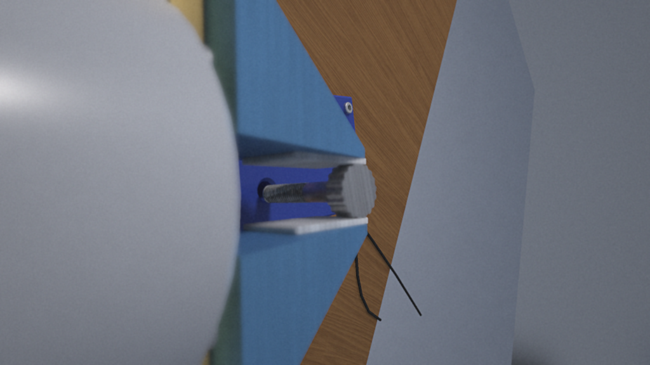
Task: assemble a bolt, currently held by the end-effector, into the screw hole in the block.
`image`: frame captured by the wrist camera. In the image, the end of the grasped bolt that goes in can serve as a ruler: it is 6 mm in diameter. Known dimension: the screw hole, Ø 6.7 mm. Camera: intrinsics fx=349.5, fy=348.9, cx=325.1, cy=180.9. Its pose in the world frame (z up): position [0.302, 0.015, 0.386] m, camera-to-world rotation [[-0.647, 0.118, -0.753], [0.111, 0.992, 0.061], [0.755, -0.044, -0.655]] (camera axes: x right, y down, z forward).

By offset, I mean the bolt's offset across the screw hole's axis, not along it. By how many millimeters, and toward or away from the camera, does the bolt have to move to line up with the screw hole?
1.5 mm away from the camera.

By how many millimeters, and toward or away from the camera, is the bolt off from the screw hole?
1.5 mm toward the camera.

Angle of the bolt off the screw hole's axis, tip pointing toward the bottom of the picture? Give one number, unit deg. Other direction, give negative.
0

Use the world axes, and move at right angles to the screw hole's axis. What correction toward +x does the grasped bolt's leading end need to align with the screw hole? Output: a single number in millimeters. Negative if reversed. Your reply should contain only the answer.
-1.6

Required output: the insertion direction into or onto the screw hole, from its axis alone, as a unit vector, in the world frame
[0.00, 0.00, -1.00]

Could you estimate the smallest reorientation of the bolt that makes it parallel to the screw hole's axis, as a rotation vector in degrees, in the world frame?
[0, -2, 0]

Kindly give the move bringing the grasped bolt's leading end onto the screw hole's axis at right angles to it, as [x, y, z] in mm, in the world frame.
[-1.6, -0.9, 0.0]

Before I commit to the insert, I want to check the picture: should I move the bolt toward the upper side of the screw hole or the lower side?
Move it toward the upper side in the picture.

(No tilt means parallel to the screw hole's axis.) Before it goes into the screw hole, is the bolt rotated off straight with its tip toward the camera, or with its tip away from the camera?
It's rotated with its tip away from the camera.

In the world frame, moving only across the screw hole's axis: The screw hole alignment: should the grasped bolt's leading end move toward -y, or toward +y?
-y
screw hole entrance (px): (267, 190)
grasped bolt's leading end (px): (269, 194)
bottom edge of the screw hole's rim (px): (267, 200)
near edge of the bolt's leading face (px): (262, 194)
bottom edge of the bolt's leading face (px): (269, 202)
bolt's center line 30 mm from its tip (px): (339, 191)
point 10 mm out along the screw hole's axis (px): (287, 189)
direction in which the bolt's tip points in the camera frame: [-0.73, 0.05, 0.68]
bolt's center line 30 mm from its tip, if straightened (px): (342, 191)
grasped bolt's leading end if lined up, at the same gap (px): (273, 190)
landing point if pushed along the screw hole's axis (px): (263, 194)
